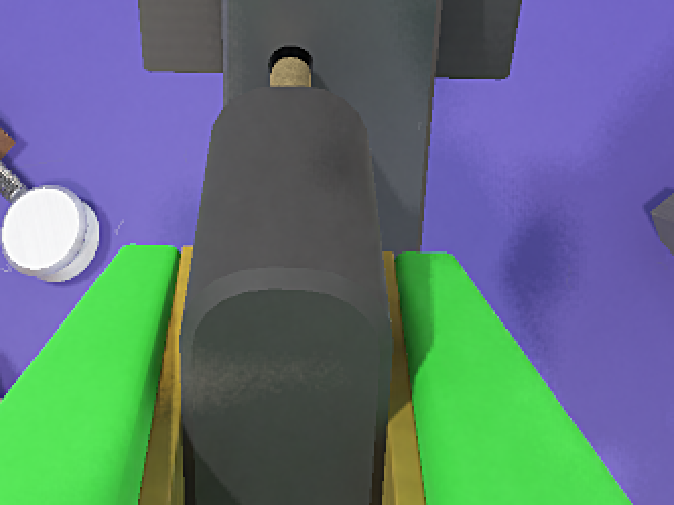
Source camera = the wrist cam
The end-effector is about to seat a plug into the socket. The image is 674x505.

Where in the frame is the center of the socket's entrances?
(289, 135)

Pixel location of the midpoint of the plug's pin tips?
(289, 142)

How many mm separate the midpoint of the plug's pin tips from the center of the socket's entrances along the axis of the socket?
1.4 mm

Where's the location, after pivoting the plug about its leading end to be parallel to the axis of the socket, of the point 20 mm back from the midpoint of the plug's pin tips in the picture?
(287, 257)

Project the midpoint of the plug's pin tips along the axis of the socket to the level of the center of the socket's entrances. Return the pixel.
(289, 135)

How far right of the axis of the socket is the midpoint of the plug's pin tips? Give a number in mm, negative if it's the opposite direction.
0.0

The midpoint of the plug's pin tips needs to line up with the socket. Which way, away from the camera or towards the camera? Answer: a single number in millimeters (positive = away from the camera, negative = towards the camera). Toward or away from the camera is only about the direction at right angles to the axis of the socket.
0.0

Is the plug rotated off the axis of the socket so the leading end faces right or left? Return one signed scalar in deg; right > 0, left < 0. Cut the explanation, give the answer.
0

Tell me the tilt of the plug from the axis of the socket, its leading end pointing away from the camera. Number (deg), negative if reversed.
0

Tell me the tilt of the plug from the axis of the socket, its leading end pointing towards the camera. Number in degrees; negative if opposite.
0
